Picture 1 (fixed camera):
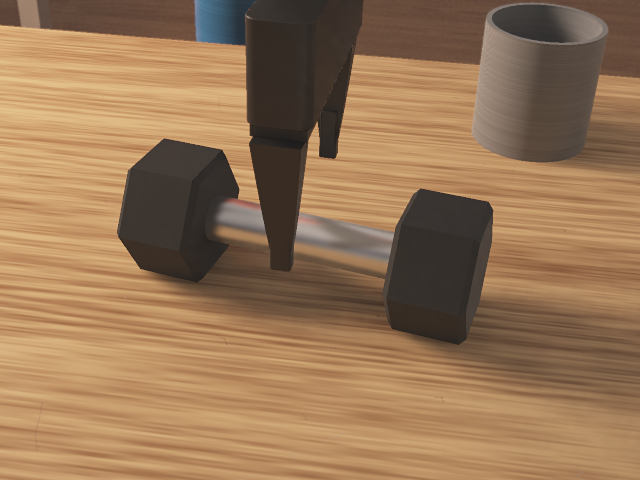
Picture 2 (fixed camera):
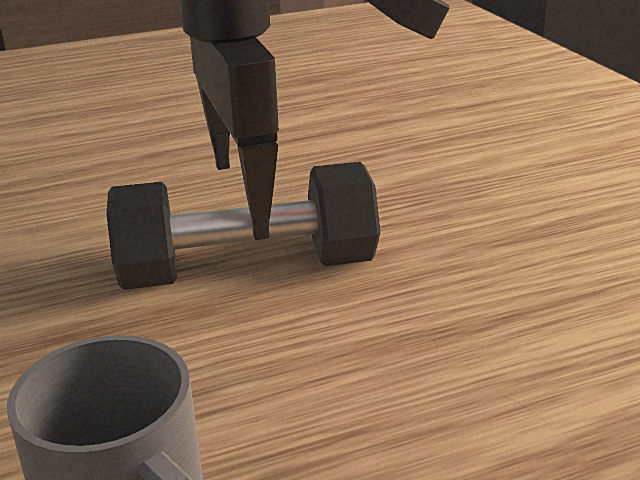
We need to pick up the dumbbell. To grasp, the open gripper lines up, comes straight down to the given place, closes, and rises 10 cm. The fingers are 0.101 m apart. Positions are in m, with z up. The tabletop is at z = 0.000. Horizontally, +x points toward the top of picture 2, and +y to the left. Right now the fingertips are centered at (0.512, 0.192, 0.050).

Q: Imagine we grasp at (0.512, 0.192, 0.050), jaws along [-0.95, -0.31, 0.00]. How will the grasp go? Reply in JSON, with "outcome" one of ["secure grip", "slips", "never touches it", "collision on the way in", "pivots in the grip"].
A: {"outcome": "never touches it"}
